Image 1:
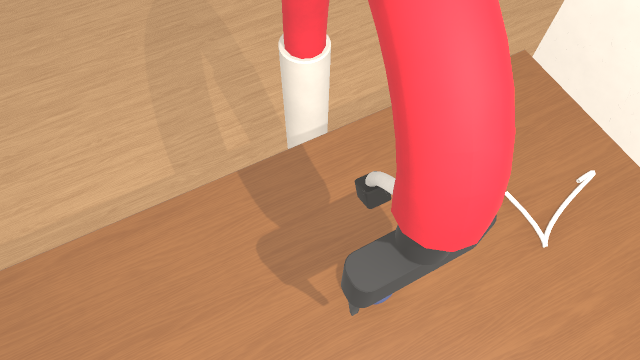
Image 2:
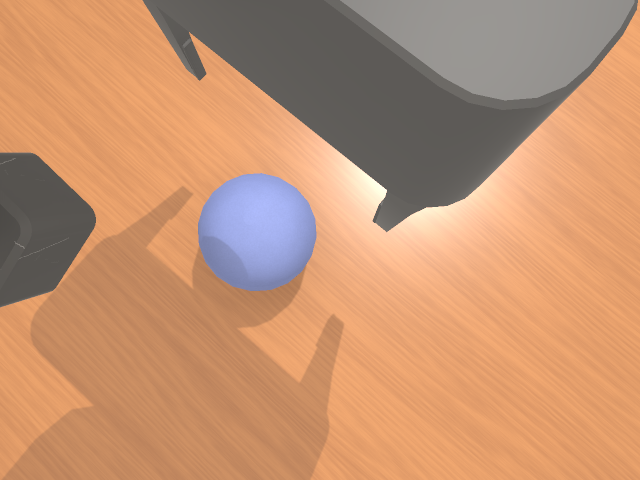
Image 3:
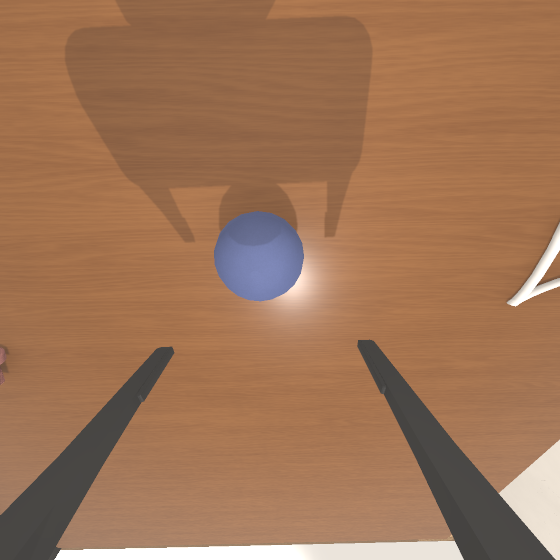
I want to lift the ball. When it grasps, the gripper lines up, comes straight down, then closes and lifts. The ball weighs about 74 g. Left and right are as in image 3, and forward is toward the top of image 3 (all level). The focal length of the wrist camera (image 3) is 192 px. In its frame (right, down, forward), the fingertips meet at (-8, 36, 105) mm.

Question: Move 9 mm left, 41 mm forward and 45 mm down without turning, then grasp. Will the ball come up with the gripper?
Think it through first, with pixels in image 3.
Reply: Open fingertips: (178, 252) and (329, 247)
Their height above the table: 36 mm
Way in: clear.
The fingers overlap it by 25 mm from their tips.
Width at the pads: 58 mm
Once gripped, the pads press on it about 15° from head-on.
Weight: about 74 g
Center of mass: (260, 257), 7 mm horizontally from the middle of where it's gripped
The pads can hold that.
Answer: Yes.

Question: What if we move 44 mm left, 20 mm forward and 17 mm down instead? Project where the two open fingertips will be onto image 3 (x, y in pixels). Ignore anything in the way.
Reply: (104, 301) and (277, 295)

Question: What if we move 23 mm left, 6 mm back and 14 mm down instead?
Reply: (150, 340) and (311, 334)

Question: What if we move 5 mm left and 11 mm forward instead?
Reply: (158, 333) and (350, 326)

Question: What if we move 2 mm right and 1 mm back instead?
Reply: (177, 350) and (360, 344)

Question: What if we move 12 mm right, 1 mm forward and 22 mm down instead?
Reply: (207, 322) and (363, 316)

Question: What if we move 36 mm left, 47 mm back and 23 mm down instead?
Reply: (156, 373) and (288, 368)

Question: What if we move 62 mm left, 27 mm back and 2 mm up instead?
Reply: (79, 386) and (246, 380)
